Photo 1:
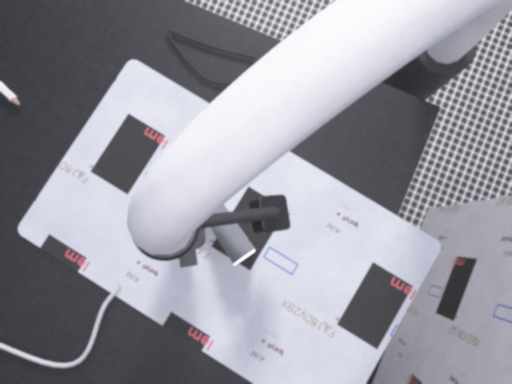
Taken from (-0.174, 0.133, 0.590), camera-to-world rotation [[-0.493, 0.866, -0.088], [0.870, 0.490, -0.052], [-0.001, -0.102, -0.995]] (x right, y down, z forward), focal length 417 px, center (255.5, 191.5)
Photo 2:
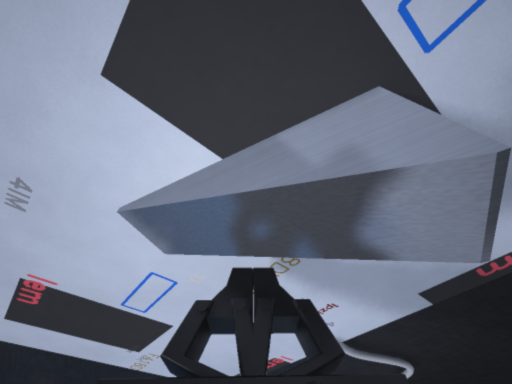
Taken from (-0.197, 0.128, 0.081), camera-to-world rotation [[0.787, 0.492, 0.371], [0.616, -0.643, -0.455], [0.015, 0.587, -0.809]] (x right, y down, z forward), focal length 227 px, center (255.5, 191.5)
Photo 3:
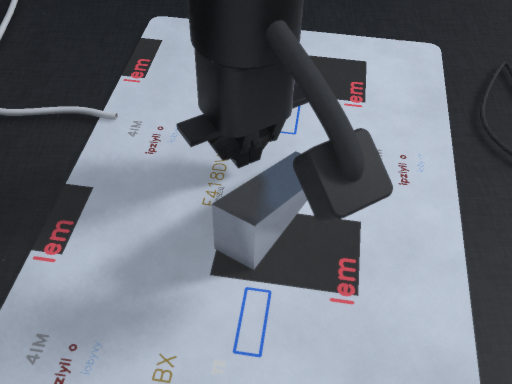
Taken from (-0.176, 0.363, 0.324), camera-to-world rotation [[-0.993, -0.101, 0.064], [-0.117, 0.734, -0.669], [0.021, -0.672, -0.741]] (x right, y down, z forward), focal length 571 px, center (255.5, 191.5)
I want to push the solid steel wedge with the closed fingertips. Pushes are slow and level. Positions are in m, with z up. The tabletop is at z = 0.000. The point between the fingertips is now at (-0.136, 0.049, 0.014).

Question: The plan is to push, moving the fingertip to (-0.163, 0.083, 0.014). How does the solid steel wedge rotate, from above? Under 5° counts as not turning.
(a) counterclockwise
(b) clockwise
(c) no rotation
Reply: b
